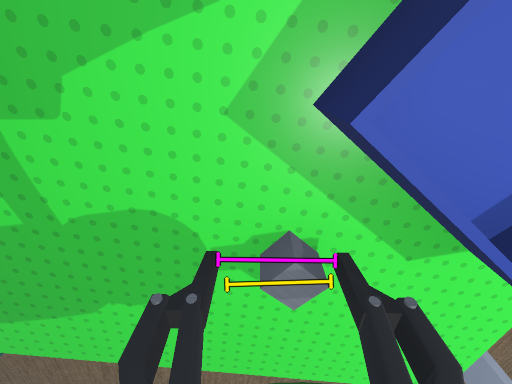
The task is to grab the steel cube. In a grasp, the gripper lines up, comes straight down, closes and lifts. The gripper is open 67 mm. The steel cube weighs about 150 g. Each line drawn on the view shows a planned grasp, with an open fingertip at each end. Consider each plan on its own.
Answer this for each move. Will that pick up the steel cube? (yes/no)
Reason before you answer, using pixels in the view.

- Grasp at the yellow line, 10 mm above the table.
Open fingertips: [227, 284] and [330, 281]
Way in: clear.
The fingers overlap it by 17 mm from their tips.
They only catch its edge, so the first finger pushes it aside.
Answer: no

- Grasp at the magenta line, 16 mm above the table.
Open fingertips: [218, 259] and [335, 260]
Way in: clear.
The fingers overlap it by 11 mm from their tips.
They meet a corner or a slope.
That's too steep for friction to hold.
Answer: no
